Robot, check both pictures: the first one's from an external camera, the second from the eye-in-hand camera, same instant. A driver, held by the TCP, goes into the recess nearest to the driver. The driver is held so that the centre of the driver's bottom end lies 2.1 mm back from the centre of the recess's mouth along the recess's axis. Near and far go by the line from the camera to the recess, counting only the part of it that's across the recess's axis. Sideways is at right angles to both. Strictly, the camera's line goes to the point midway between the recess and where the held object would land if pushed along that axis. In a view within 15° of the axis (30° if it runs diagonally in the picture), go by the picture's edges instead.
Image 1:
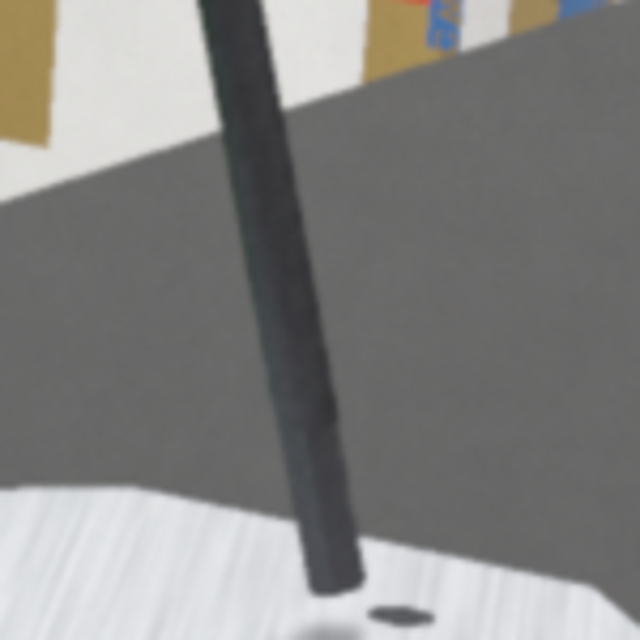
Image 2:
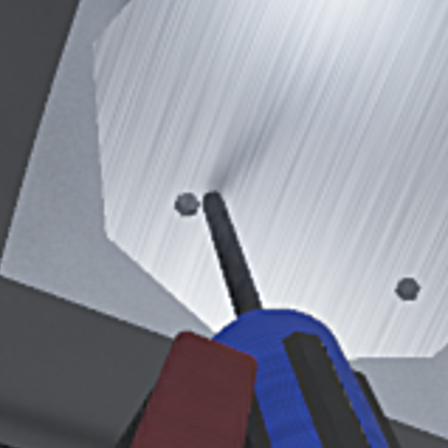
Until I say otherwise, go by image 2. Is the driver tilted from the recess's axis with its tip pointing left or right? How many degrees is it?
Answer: left, 15 degrees

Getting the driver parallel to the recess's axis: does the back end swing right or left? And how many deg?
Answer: left, 15 degrees

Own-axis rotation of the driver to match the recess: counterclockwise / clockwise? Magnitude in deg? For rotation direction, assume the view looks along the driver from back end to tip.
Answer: Hard to tell from this view: probably between 8 degrees clockwise and 22 degrees counterclockwise. A closer look or another angle would help.

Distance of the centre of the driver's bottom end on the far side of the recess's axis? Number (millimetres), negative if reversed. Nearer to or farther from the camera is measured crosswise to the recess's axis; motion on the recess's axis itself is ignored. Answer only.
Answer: -3.2
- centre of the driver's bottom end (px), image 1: [338, 589]
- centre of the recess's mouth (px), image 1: [401, 616]
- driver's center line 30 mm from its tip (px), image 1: [244, 79]
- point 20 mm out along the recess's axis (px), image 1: [429, 281]
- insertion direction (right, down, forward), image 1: [-0.08, 0.94, 0.32]
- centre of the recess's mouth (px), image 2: [187, 204]
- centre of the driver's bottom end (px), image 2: [212, 200]
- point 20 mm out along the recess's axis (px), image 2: [166, 239]
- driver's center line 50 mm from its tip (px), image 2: [263, 353]
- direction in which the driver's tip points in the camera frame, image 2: [-0.24, -0.53, 0.81]
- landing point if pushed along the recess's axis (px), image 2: [213, 197]
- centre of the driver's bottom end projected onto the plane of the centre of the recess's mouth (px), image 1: [335, 623]

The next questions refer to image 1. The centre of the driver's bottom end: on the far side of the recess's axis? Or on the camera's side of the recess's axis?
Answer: camera's side

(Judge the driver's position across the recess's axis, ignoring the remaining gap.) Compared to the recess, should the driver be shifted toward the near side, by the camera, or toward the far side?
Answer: Toward the far side, 2.6 mm.
